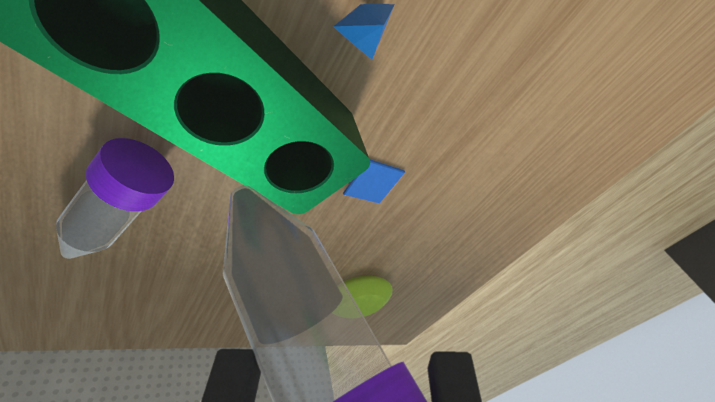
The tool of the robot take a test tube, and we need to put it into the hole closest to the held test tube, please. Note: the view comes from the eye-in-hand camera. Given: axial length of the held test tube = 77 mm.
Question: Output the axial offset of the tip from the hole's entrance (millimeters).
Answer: 39.1
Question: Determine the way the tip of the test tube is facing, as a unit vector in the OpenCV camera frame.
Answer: [-0.50, -0.73, 0.46]
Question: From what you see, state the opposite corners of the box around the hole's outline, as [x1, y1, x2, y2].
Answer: [176, 75, 261, 143]
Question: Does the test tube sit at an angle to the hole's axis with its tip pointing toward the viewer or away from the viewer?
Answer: Toward
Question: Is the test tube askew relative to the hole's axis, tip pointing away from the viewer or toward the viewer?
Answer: Toward
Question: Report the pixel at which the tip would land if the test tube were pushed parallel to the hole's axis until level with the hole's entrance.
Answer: (239,117)
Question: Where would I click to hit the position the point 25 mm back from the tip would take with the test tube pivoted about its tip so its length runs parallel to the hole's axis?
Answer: (243,263)
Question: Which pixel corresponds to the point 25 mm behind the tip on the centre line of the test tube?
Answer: (274,261)
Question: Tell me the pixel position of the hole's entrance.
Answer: (221,112)
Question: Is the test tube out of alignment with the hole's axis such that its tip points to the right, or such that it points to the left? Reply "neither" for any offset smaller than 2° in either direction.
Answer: Left
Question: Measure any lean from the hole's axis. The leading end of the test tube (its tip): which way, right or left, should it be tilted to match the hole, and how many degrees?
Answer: Right, 19°
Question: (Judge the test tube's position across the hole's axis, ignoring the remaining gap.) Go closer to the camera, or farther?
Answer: Closer.
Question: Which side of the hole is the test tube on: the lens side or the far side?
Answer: the far side
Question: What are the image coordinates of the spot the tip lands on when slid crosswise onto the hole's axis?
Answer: (218,188)
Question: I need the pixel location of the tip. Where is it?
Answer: (241,193)
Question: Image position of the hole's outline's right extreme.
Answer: (262,115)
